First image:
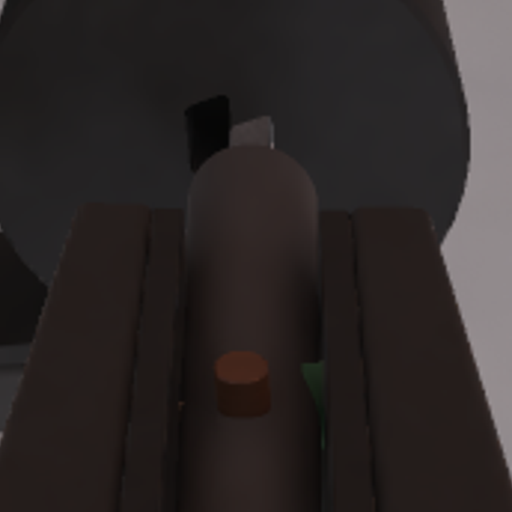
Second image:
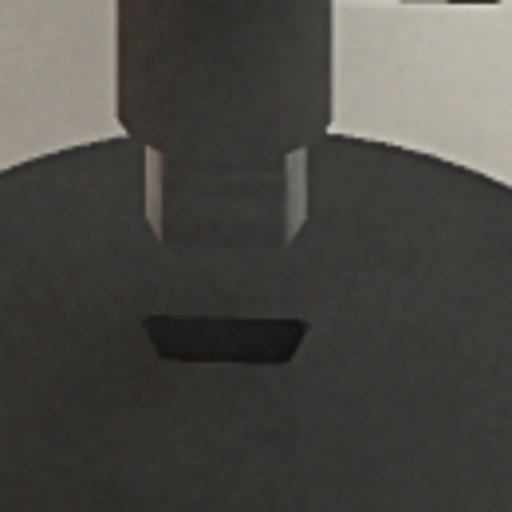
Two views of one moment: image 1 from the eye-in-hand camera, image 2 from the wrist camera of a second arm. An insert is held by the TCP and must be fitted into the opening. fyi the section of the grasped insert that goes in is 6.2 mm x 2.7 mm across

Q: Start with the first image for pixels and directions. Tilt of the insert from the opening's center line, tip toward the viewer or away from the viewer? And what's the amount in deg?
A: 0°
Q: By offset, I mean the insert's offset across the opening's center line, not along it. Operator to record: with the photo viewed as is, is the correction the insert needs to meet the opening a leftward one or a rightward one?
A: Leftward
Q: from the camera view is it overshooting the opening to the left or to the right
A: to the right
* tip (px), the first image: (253, 158)
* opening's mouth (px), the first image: (209, 139)
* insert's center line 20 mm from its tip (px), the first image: (250, 345)
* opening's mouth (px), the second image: (225, 339)
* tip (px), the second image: (224, 236)
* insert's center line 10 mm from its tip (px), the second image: (224, 8)
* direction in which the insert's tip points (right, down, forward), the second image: [0.03, 0.92, 0.39]
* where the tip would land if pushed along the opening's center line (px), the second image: (224, 297)
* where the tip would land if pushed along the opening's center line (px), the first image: (253, 136)
